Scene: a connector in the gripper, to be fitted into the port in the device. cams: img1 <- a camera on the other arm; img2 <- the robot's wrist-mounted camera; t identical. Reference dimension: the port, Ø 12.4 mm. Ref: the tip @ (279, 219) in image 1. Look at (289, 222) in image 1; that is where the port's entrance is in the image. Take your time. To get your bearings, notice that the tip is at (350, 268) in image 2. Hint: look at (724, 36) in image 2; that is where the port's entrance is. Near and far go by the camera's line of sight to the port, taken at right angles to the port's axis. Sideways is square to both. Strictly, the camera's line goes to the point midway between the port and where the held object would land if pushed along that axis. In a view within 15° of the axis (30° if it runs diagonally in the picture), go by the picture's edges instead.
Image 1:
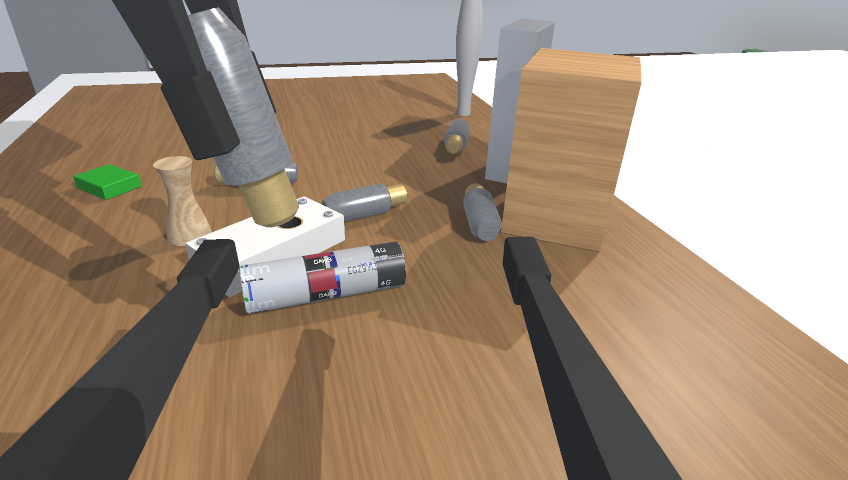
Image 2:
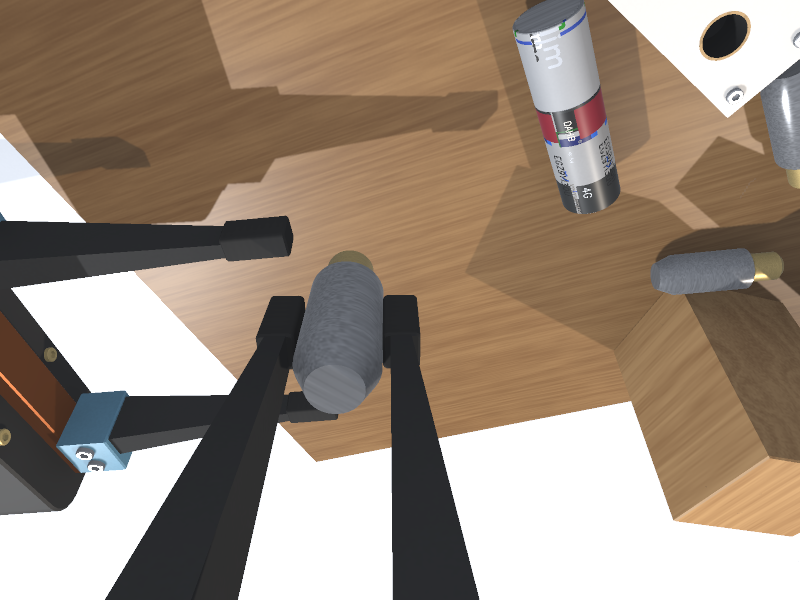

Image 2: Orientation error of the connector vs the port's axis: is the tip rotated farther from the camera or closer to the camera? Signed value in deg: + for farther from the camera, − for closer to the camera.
13
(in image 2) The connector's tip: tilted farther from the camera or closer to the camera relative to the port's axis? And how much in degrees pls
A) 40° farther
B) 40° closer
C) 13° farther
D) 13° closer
C
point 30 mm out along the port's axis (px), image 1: (282, 167)
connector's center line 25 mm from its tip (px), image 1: (240, 127)
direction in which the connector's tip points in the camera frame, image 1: [0.24, 0.85, 0.46]
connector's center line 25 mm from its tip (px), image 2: (344, 317)
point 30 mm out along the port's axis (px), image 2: (773, 79)
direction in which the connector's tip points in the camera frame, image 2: [-0.02, -0.49, 0.87]
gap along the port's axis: 62 mm
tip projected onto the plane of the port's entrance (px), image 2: (362, 147)
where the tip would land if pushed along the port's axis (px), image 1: (300, 389)
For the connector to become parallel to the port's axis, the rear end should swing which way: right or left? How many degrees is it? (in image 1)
14° right
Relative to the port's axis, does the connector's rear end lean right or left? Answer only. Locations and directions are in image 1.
left
